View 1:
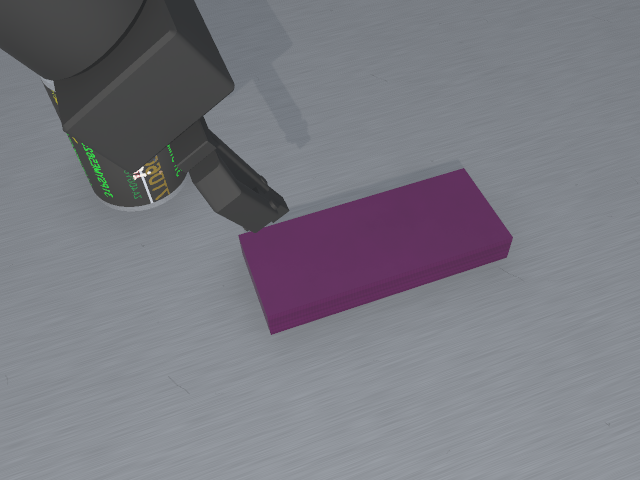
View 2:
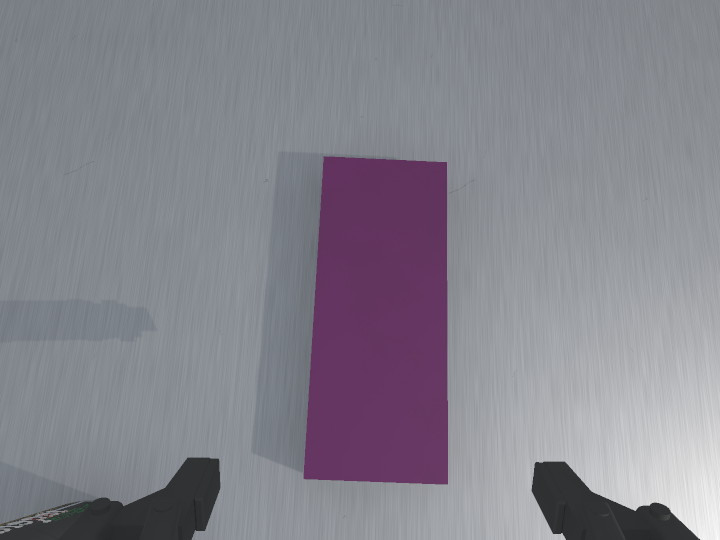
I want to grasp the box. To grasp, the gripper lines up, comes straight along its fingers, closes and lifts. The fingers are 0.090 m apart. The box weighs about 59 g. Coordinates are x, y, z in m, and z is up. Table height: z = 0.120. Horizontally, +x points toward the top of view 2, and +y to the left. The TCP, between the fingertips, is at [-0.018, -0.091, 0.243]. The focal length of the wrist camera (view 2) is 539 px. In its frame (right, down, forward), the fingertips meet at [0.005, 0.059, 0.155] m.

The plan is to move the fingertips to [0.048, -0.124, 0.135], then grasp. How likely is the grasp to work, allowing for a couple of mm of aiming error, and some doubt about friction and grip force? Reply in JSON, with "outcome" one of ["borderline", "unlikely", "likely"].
{"outcome": "unlikely"}

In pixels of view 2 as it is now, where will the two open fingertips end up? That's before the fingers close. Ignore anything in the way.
[341, 314] and [515, 317]

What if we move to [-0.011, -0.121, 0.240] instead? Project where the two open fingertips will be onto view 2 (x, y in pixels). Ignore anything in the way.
[324, 445] and [624, 449]

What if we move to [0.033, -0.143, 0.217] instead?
[390, 314] and [637, 318]

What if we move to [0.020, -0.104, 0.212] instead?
[283, 351] and [531, 355]

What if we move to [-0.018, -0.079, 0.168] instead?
[230, 455] and [443, 457]

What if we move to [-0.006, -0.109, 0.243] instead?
[283, 429] and [588, 433]

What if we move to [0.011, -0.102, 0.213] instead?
[274, 376] and [526, 380]

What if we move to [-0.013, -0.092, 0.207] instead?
[245, 446] and [498, 449]

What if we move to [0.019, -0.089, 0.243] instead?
[222, 342] and [516, 347]
